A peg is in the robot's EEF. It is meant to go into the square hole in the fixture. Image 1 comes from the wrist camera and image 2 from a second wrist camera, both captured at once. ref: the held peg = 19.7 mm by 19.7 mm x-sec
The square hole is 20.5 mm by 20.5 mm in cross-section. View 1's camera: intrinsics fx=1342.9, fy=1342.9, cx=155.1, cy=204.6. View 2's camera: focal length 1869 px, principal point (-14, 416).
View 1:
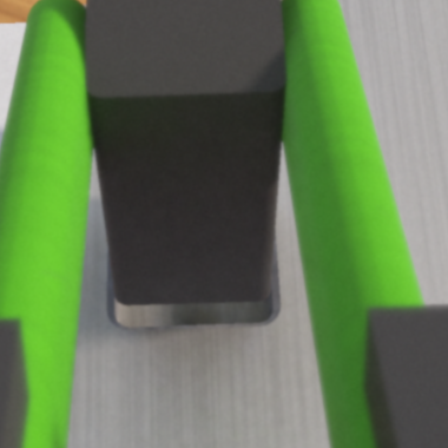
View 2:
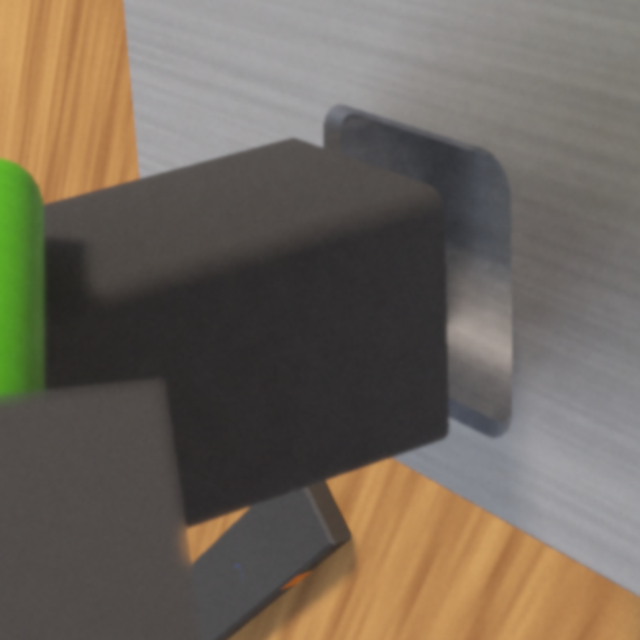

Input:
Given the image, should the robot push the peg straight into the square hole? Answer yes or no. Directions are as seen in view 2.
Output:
Yes. It's lined up and straight, so slide it straight in.
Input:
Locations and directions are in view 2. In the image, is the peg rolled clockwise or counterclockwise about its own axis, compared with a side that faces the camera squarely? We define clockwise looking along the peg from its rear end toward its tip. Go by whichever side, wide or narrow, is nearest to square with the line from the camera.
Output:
Clockwise
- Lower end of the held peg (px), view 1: (190, 235)
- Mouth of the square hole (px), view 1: (191, 251)
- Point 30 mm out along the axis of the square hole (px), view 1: (187, 123)
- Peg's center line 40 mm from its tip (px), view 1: (184, 44)
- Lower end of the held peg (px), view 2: (363, 285)
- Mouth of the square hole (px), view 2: (413, 267)
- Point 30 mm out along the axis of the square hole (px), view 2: (67, 373)
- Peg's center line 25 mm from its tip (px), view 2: (72, 374)
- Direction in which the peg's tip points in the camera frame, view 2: [0.90, -0.28, 0.35]
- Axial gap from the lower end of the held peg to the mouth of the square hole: 4.8 mm
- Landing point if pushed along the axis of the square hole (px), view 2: (415, 269)
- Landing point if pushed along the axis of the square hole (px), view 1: (191, 253)
